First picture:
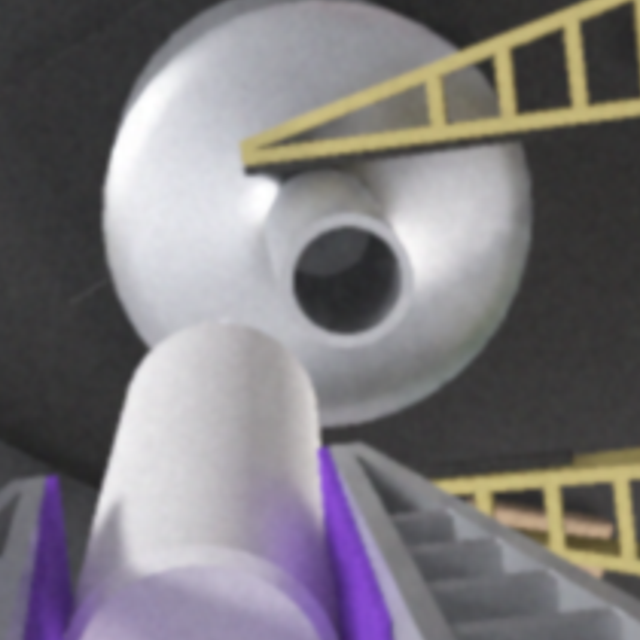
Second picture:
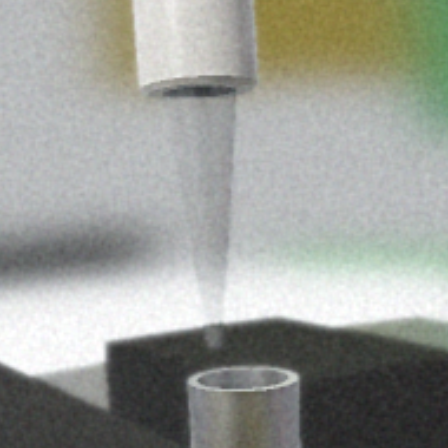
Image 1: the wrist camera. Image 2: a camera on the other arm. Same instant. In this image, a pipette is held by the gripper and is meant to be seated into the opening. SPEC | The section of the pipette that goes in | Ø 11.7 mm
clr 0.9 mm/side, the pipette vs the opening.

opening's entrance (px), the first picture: [347, 280]
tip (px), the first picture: [228, 327]
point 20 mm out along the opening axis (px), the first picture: [362, 312]
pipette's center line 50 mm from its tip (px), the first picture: [220, 432]
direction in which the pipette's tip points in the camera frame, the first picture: [-0.01, -0.25, 0.97]
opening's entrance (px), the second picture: [242, 378]
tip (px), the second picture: [215, 347]
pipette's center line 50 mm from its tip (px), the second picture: [196, 45]
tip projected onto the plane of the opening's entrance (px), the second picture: [216, 359]
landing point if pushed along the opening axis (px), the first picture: [227, 324]
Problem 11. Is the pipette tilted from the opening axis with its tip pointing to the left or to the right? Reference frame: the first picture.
right
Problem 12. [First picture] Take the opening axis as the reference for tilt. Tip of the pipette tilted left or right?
Right
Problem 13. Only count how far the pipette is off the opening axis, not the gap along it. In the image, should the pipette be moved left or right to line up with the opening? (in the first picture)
Right
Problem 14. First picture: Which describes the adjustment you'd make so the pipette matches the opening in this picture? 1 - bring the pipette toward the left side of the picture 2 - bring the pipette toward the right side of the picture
2
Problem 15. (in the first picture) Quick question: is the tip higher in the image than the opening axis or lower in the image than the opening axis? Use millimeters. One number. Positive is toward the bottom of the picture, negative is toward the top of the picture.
5.2
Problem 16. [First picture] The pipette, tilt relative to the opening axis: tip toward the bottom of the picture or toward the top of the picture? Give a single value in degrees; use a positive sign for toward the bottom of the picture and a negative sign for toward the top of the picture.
0
